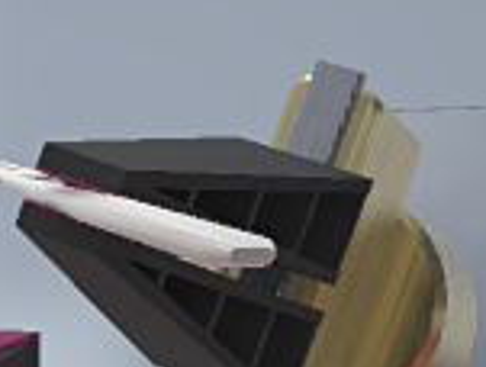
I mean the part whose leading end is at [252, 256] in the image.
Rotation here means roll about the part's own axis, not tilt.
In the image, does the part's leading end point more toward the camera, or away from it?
Toward

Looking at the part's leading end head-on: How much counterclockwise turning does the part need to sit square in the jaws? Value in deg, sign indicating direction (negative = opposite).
-19

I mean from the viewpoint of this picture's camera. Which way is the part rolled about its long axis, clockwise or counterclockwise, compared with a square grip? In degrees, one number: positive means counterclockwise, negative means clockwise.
+19
